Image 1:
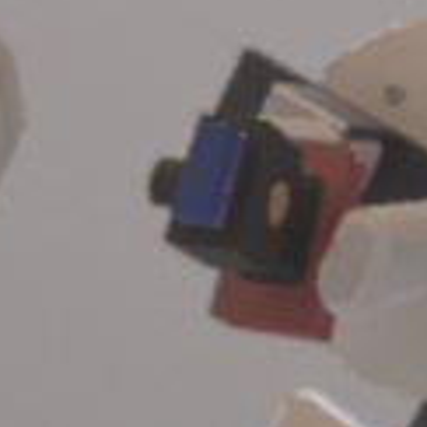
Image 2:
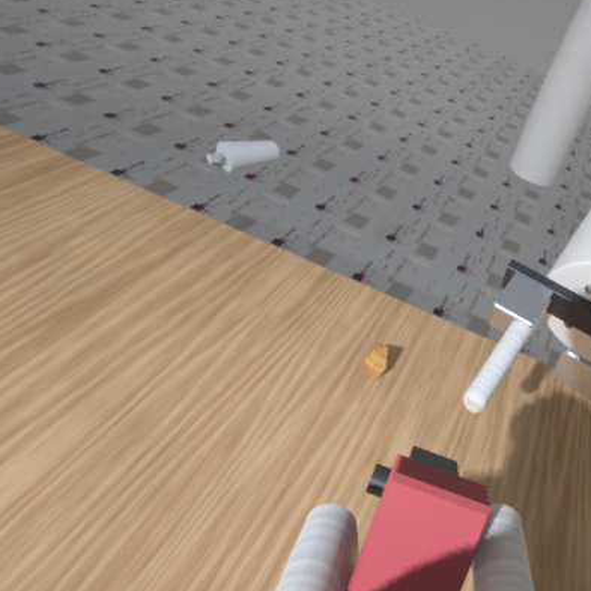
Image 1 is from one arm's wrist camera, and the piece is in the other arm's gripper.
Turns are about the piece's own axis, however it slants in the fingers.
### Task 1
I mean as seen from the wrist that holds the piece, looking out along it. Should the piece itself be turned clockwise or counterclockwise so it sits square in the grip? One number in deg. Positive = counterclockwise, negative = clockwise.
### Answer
21.0
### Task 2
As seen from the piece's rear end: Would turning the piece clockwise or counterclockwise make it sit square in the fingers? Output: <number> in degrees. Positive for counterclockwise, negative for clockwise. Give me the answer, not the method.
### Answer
21.0
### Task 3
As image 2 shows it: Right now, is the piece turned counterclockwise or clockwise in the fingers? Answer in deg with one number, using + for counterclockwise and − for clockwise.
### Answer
-21.0
